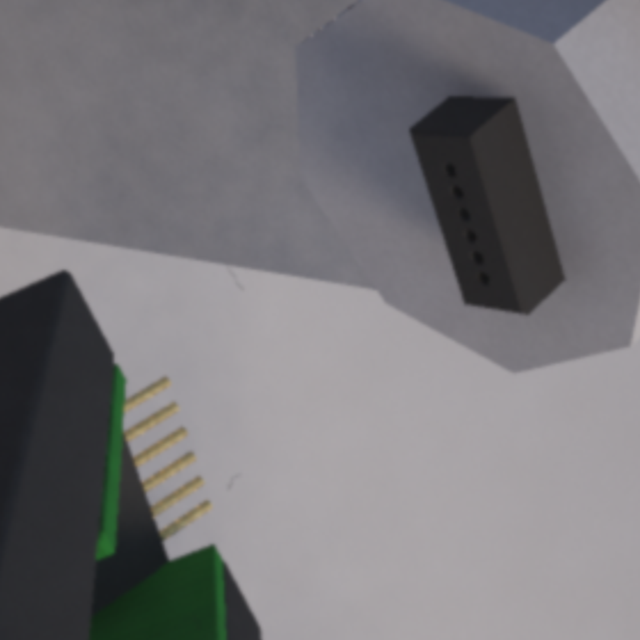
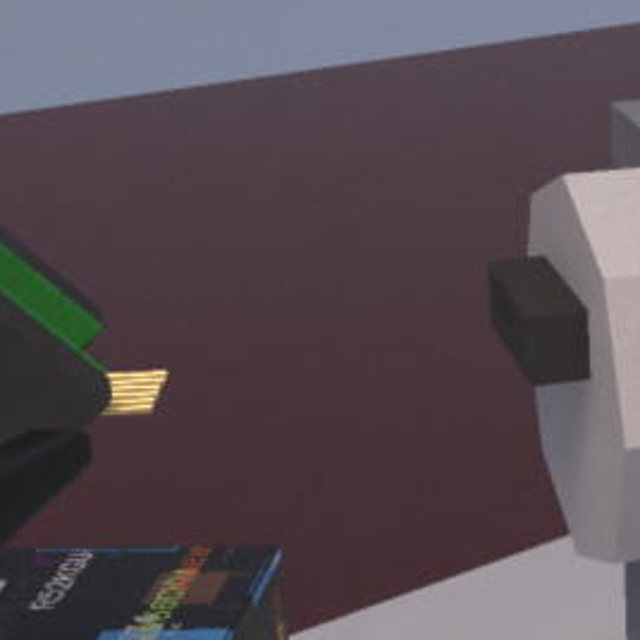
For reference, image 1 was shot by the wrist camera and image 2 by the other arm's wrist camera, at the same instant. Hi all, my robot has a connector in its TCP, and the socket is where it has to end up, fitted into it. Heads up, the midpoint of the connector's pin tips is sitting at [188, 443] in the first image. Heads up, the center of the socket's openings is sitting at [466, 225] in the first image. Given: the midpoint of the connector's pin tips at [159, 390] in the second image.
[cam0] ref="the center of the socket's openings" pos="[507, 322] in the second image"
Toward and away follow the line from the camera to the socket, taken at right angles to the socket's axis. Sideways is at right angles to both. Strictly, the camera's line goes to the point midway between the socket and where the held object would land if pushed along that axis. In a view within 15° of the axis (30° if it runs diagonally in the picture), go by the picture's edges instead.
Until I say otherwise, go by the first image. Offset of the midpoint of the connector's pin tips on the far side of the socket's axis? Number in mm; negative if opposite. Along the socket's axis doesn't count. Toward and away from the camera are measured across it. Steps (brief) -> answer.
The first image: leading end at [188, 443], socket at [466, 225]
The second image: leading end at [159, 390], socket at [507, 322]
Let g be the gap along the axis, d the offset away from the first image's camera, and s the offset downward in the first image
s ≈ -1.8 mm
In the first image it looks 31.0 mm out along the axis: 0.78 g + 0.62 d = 31.0
In the second image it looks 3.0 mm across the axis (down is positive): 0.97 d - 0.26 s = 3.0
Solving: g = 37.7 mm, d = 2.6 mm
=> 2.6
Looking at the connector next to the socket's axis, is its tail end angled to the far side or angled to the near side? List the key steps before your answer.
If it were straight, the connector would be seen about 65° from end-on
It's seen about 59° from end-on
Its tail end leans 65 - 59 = 6° to the near side, so its leading end points to the far side
=> near side
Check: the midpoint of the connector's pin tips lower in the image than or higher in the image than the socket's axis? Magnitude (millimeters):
higher, 1.8 mm
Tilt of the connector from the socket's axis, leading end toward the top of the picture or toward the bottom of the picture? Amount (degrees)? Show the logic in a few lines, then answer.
Leading end at [188, 443]
10 mm back along its center line: [105, 496]
If it were straight, that would be at [110, 511]
The difference has a component of 14.6 px toward the top of the picture
At about 11.42 px/mm, that's 14.6 / 11.42 = 1.3 mm
Its tail end leans asin(1.3 / 10) = 7° that way, so its leading end points toward the bottom of the picture
=> down, 7°
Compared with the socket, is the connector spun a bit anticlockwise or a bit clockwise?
anticlockwise
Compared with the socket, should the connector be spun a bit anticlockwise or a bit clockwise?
clockwise
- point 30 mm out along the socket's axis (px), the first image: [267, 401]
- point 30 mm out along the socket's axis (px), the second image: [231, 354]
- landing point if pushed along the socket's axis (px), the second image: [508, 348]
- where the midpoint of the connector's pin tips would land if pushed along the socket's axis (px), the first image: [442, 223]
